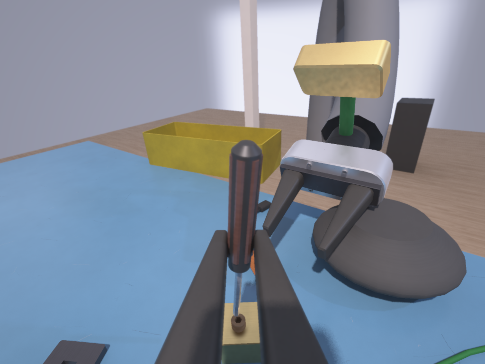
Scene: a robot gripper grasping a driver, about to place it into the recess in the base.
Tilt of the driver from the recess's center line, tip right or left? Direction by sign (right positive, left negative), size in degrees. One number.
-5

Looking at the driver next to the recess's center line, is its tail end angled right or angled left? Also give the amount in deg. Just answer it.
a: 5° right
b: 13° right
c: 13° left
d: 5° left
a

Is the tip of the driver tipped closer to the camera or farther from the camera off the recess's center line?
farther

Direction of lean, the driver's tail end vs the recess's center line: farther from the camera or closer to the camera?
closer
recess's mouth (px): x=238, y=319
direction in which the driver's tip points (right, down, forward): [-0.05, 0.84, 0.53]
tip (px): x=236, y=313

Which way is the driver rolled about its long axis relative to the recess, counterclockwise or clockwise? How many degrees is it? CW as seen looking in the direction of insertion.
Can't tell exactly from this view: probably between 26° clockwise and 15° counterclockwise. A closer look or another angle would help.
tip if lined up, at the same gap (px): x=237, y=308

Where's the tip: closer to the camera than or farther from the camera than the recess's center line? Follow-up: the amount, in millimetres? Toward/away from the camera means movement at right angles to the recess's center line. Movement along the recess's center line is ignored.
3.7 mm closer
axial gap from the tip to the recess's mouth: 11.2 mm
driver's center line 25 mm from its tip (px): x=237, y=289
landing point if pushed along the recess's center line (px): x=237, y=325
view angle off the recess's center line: 35°
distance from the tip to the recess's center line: 3.8 mm
